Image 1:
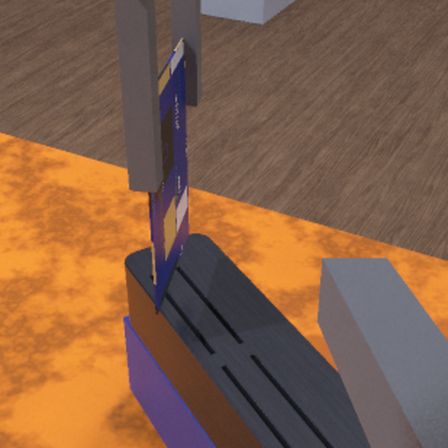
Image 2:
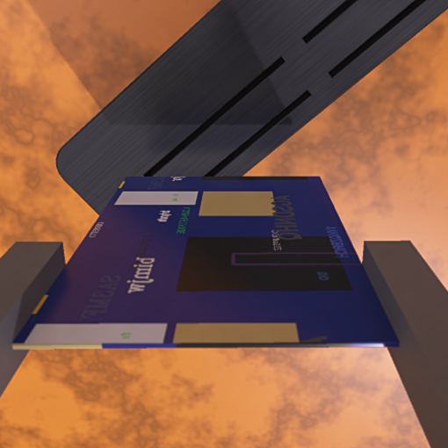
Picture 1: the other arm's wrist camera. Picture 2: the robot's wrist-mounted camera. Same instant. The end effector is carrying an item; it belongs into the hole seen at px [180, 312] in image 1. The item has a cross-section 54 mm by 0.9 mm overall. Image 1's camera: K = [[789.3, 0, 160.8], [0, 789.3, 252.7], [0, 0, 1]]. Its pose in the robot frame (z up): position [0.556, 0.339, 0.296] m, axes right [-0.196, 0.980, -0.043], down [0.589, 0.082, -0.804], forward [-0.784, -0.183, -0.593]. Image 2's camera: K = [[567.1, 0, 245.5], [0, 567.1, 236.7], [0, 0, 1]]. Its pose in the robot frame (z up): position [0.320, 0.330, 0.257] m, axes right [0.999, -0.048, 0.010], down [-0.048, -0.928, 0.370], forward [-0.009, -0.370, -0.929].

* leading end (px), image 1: (173, 271)
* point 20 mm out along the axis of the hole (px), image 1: (179, 273)
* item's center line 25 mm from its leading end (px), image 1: (171, 219)
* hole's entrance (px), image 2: (238, 151)
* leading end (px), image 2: (223, 177)
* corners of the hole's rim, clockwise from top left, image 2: (170, 203), (306, 90), (310, 96), (175, 208)
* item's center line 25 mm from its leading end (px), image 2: (220, 206)
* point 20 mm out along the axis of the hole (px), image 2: (238, 168)
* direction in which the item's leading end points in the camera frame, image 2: [-0.01, -0.37, 0.93]
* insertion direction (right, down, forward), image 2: [-0.01, -0.37, 0.93]
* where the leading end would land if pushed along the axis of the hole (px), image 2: (224, 162)
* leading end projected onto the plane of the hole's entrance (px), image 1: (175, 304)
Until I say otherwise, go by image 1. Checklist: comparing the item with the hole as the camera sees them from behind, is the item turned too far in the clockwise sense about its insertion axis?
Yes
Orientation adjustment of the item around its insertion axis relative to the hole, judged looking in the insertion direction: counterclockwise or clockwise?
counterclockwise
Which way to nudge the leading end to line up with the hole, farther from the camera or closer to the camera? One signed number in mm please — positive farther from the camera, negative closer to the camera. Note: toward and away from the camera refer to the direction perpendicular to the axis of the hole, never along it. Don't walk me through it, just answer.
-4.9
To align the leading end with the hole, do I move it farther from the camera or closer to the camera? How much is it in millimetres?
4.9 mm closer
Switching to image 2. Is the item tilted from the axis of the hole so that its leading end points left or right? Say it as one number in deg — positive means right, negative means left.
0
